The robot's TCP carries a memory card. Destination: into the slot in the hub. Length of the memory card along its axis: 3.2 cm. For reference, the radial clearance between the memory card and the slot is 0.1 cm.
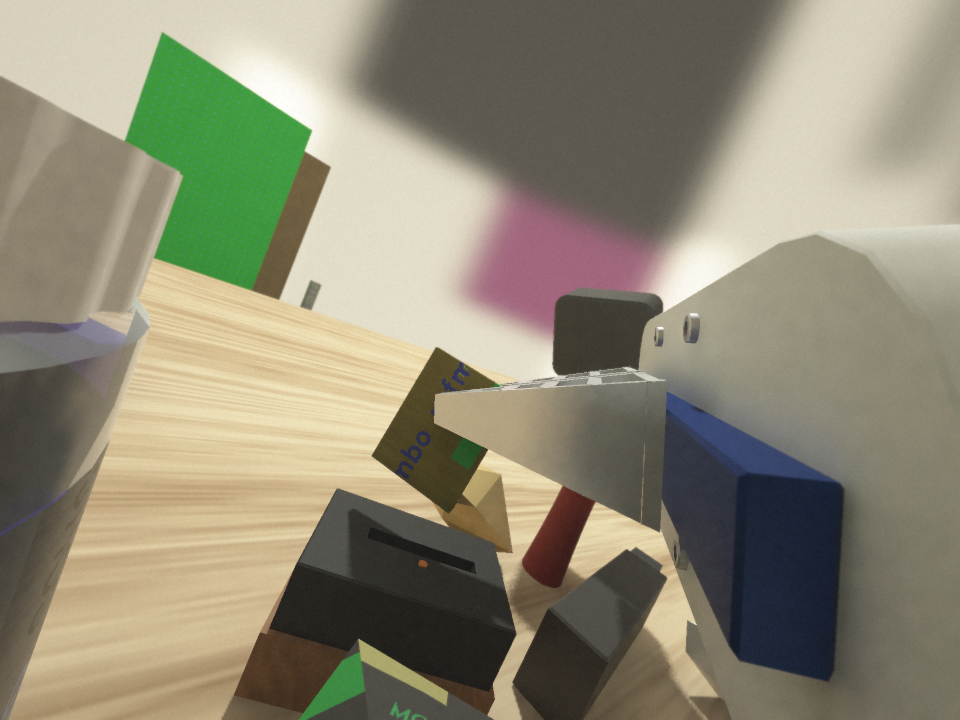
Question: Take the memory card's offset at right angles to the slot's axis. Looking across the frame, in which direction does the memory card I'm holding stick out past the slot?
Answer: To the left.

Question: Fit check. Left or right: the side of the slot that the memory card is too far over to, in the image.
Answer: Left

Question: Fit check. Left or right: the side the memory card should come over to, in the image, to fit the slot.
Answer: Right

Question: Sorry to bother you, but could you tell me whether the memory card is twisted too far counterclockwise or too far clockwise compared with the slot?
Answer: Clockwise

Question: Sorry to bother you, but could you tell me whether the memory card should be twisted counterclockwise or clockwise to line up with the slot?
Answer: Counterclockwise

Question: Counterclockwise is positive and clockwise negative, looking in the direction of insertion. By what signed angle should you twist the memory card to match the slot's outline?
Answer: +24°

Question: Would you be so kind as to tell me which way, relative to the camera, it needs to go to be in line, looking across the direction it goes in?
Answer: Toward the camera

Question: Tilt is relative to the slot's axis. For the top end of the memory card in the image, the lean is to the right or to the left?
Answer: right

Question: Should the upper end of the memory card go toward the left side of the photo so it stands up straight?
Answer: Yes

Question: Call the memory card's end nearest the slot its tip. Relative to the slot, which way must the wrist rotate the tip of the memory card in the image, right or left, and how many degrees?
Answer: Right, 7 degrees

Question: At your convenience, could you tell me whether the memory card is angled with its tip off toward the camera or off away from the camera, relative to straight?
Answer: Toward

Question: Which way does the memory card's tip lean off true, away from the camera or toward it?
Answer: Toward
